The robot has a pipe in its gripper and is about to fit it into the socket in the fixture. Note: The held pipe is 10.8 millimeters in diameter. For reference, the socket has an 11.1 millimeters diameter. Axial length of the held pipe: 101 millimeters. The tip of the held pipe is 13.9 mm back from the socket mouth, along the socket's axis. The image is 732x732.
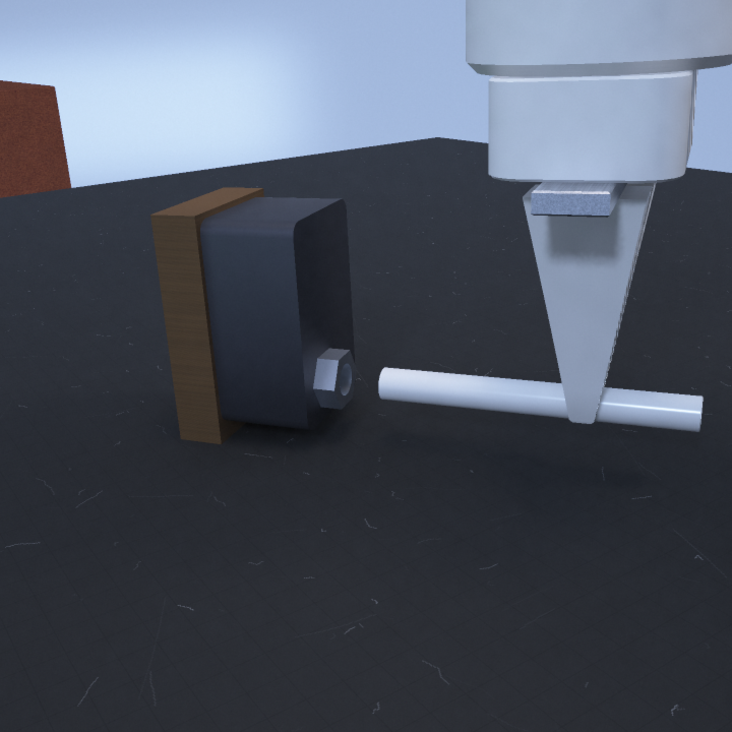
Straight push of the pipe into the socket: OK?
Yes. It's lined up and straight, so guide it straight in.
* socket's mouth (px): (345, 379)
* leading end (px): (383, 383)
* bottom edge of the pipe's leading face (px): (382, 399)
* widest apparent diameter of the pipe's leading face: 32 px
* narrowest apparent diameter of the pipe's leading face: 10 px
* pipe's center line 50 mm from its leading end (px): (531, 397)
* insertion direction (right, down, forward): [-0.93, -0.08, 0.35]
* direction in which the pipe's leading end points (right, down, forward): [-0.93, -0.08, 0.35]
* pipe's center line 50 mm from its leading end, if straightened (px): (531, 397)
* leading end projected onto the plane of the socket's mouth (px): (345, 379)
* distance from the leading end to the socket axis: 0.1 mm
